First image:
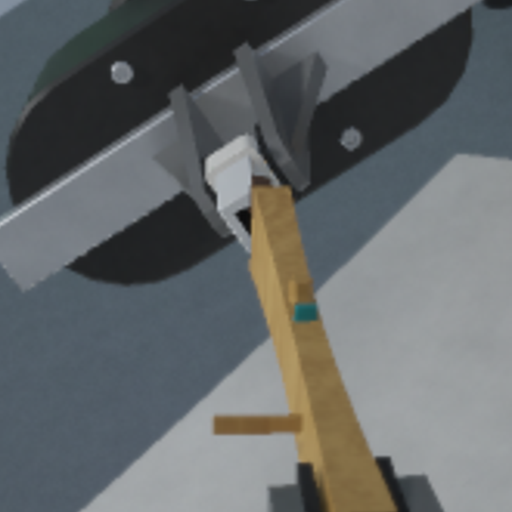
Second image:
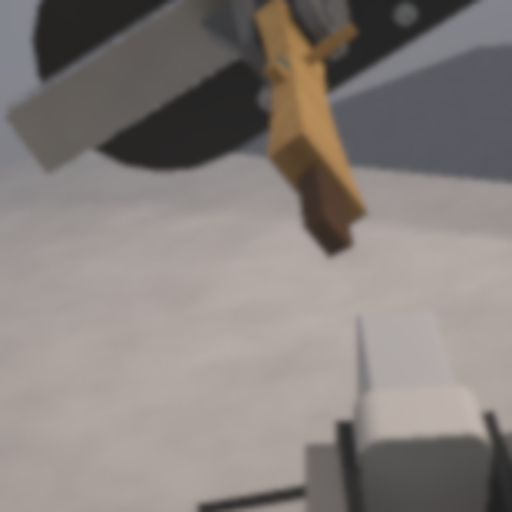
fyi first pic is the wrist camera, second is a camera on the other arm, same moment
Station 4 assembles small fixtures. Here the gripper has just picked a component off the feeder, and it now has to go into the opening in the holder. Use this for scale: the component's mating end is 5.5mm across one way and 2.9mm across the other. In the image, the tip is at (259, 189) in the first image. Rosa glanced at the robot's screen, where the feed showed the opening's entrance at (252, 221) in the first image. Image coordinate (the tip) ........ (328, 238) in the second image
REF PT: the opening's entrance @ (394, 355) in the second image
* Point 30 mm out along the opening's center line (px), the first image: (264, 300)
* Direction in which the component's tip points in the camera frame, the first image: [-0.06, -0.29, 0.95]
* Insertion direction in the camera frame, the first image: [-0.03, -0.28, 0.96]
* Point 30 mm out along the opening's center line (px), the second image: (367, 229)
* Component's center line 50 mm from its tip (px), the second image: (301, 100)
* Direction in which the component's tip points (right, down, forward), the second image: [0.05, 0.22, -0.97]
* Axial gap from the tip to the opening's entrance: 1.1 cm
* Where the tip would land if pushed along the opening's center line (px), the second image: (334, 286)
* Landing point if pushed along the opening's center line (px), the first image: (255, 166)
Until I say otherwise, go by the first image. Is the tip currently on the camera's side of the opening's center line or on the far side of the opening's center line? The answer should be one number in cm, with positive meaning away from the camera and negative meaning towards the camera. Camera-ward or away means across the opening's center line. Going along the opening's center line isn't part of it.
-0.9
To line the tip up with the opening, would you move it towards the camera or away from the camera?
Away
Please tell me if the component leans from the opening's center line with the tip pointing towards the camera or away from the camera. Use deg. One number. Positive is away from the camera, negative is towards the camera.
-1
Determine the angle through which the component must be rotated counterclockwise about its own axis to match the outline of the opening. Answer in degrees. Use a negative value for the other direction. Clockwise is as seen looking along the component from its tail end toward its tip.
35
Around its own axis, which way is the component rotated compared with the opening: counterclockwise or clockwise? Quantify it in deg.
Clockwise, 35 degrees
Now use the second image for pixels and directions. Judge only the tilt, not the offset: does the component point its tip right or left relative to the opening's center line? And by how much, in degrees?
Right, 1 degree
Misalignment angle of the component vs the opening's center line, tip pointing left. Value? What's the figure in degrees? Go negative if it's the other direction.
-1
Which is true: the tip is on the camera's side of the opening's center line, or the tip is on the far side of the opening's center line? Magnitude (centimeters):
Camera's side, 0.9 cm
